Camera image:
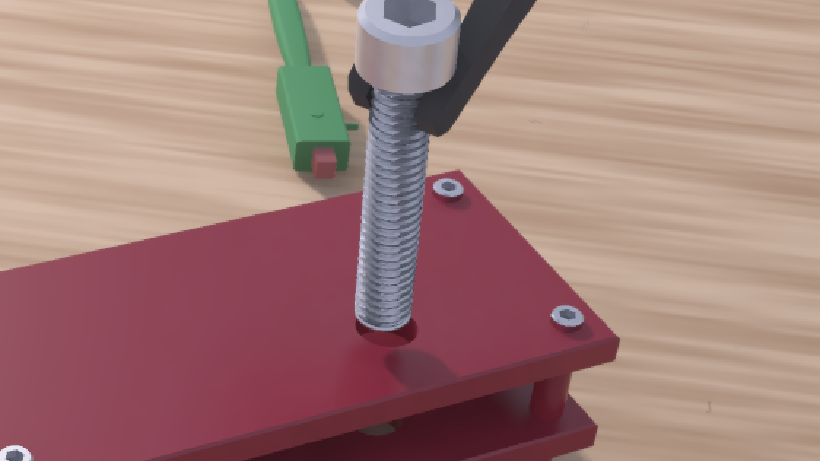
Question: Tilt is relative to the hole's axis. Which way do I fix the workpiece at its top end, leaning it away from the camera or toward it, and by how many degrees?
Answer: Away from the camera, 6°
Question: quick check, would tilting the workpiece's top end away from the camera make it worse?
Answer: no
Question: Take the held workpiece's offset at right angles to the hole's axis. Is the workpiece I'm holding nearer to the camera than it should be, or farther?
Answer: It's nearer than it should be.
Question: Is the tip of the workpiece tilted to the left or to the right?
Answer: The tip is tilted to the right.
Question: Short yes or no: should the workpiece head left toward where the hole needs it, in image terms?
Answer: No
